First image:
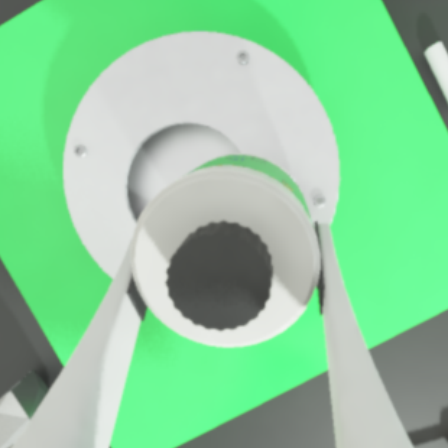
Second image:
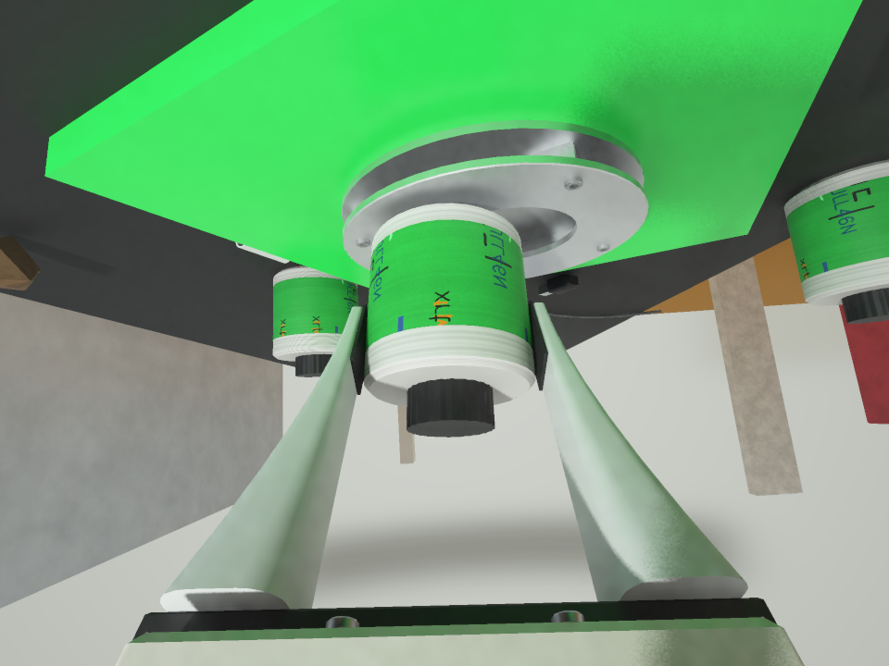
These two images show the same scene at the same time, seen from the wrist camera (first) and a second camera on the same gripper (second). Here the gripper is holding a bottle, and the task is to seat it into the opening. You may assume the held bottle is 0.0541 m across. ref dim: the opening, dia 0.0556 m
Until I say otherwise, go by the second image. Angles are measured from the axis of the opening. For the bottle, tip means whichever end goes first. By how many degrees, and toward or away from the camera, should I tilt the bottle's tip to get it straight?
14 degrees, toward the camera.

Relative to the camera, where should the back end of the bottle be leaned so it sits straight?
Away from the camera

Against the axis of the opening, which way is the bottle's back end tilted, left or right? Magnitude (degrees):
1° left

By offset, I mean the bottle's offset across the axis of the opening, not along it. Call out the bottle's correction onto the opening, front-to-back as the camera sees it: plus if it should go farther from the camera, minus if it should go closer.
+17 mm
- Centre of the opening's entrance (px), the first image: (187, 187)
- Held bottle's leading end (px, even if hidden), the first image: (242, 219)
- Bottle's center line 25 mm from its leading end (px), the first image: (236, 237)
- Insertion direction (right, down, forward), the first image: [0.03, -0.08, 1.00]
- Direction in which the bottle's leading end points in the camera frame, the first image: [-0.02, -0.31, 0.95]
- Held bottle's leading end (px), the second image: (446, 248)
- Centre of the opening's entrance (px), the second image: (506, 238)
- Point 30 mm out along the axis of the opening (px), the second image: (513, 310)
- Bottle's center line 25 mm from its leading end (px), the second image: (448, 308)
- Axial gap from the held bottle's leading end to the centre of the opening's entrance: 8 mm
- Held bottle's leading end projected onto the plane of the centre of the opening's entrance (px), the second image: (445, 228)
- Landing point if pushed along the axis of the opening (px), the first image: (245, 219)

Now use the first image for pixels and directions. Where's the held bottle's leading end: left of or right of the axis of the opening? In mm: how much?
25 mm right
